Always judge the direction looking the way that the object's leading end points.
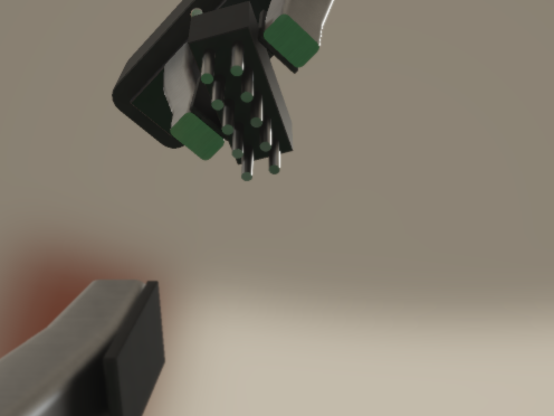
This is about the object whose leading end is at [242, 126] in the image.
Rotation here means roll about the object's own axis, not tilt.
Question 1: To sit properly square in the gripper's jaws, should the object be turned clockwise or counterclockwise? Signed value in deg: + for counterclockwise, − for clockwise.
-30

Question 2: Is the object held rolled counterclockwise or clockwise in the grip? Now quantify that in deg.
30 deg counterclockwise
